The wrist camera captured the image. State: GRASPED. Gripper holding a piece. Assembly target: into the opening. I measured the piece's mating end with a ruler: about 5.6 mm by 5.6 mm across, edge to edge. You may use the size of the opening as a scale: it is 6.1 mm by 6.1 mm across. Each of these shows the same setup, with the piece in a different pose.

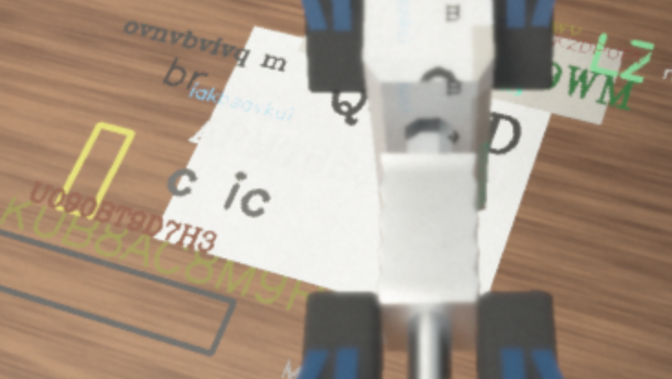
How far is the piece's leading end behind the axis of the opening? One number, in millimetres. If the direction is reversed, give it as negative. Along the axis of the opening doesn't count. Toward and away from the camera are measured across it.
0.0
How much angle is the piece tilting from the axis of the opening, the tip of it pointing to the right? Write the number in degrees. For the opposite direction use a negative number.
0
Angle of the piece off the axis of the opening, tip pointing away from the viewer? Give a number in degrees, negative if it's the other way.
0
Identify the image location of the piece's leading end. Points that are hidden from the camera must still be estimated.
(429, 145)
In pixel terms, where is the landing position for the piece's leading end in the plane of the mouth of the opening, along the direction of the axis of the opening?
(429, 133)
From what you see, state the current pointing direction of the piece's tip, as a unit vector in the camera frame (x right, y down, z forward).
[0.00, -0.88, 0.48]

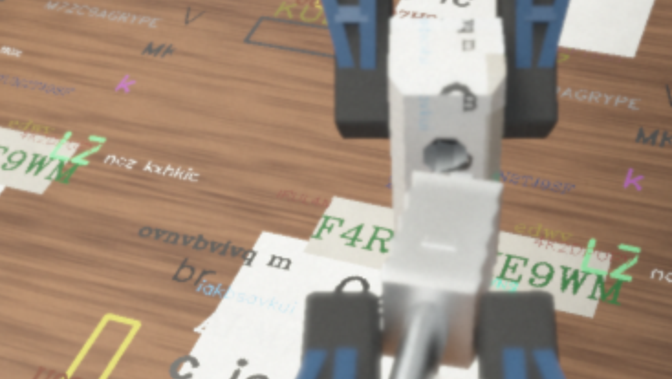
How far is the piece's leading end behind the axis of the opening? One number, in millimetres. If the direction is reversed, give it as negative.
-0.8
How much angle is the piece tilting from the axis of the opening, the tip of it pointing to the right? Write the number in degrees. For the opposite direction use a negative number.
11
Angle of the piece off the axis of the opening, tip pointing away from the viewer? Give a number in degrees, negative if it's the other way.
1
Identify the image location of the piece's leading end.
(463, 189)
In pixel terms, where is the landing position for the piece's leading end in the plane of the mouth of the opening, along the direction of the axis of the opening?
(462, 150)
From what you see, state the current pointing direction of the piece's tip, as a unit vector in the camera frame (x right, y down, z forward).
[0.19, -0.68, 0.71]

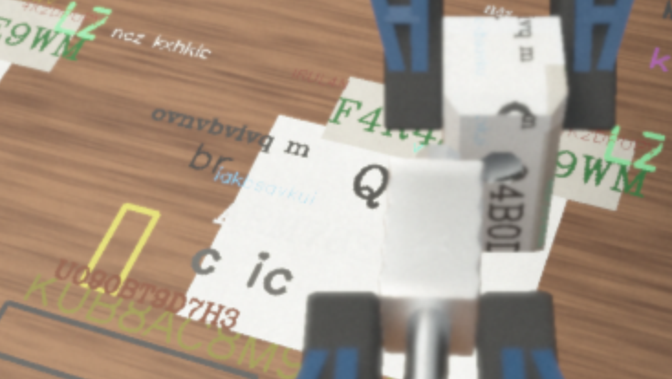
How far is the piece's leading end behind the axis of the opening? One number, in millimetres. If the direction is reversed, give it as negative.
-5.8
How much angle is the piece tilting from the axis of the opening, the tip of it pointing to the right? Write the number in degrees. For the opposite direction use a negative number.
3
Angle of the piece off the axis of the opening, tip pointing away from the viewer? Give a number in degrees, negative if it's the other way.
-1
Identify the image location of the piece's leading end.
(438, 158)
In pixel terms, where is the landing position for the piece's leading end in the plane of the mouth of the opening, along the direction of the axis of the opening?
(438, 140)
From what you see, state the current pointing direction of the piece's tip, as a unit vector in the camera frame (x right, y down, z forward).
[0.05, -0.82, 0.56]

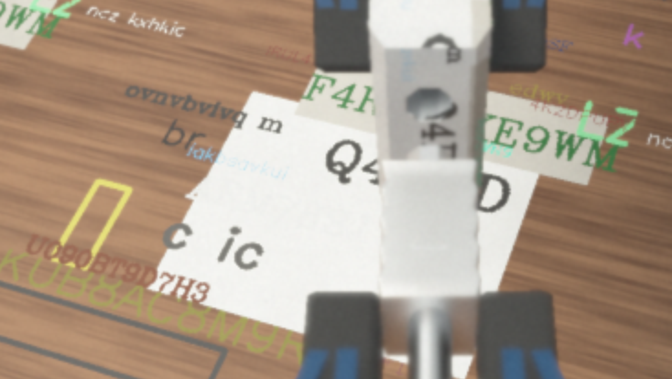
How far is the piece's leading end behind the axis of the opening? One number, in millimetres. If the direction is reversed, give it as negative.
0.0
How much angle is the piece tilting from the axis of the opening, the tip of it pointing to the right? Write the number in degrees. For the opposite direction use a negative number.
0
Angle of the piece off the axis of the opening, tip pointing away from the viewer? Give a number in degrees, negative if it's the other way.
0
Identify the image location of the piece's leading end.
(429, 159)
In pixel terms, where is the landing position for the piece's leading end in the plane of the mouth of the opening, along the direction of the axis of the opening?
(429, 104)
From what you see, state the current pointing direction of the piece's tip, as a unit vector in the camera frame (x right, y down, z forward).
[0.00, -0.82, 0.58]

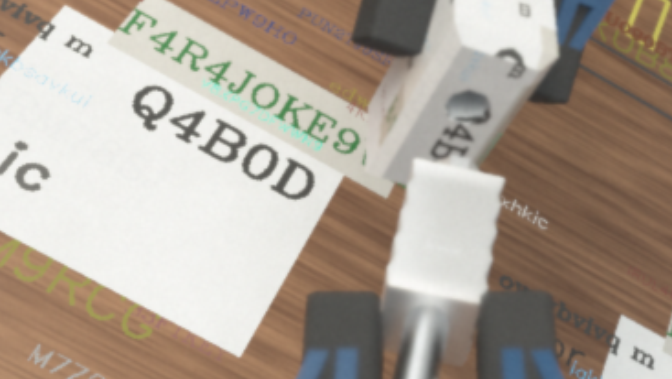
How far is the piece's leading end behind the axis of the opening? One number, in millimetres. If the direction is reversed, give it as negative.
-3.2
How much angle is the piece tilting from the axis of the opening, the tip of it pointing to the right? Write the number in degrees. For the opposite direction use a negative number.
9
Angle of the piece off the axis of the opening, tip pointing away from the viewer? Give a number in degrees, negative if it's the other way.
5
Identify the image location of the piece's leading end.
(457, 171)
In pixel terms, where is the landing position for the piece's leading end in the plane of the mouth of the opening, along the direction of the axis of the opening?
(455, 90)
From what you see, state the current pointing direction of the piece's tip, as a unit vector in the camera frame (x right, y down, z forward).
[0.16, -0.76, 0.63]

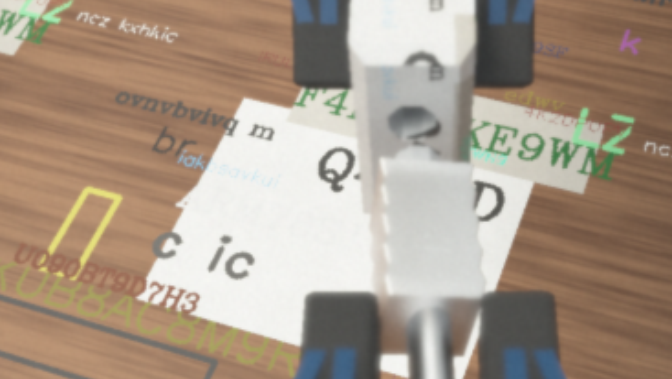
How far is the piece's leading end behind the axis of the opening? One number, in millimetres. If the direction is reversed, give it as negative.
2.1
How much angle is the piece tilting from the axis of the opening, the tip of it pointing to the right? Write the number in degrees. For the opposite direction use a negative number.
-3
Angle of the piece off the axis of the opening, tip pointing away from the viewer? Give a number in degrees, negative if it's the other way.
0
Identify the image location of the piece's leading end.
(417, 160)
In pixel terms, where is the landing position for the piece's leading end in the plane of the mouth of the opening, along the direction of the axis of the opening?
(417, 134)
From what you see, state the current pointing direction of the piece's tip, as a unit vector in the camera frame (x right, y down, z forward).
[-0.06, -0.82, 0.58]
